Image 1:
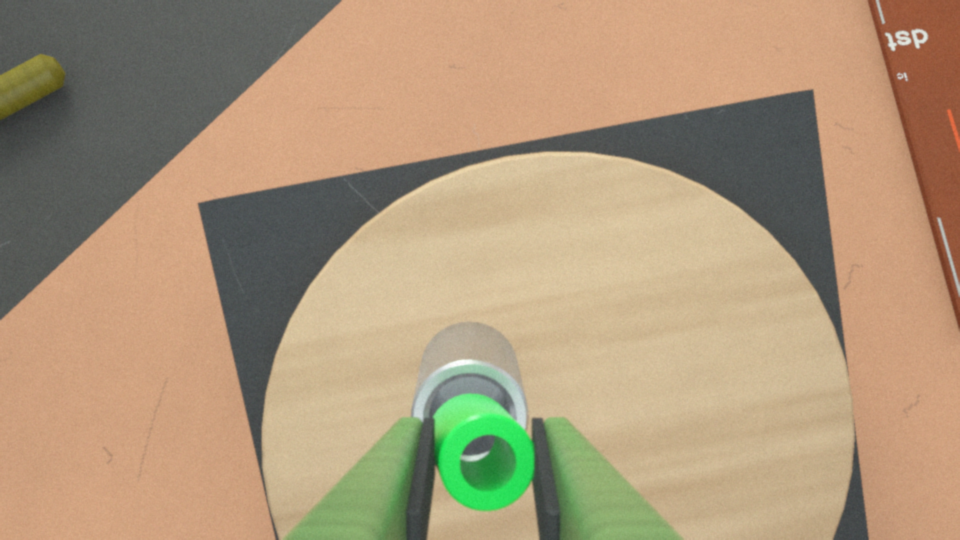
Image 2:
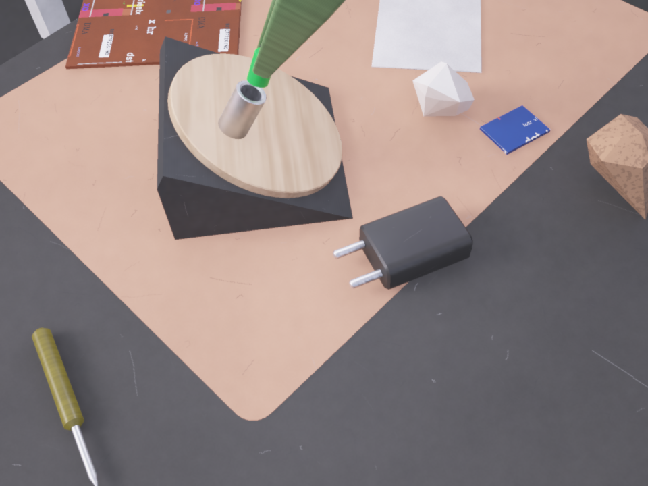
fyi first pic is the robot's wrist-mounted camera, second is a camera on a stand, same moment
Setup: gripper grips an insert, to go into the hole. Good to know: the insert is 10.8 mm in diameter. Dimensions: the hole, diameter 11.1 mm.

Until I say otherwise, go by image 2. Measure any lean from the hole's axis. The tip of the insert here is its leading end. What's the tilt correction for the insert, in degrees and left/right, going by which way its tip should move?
9° left

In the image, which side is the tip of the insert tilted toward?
Right

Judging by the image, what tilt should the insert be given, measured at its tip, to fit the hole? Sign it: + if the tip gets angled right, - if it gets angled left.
-9°

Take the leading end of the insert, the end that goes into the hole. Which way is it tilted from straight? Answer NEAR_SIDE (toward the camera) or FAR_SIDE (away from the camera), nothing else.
NEAR_SIDE

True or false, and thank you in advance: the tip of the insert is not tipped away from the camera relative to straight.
True

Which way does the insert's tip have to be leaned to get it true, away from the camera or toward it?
Away
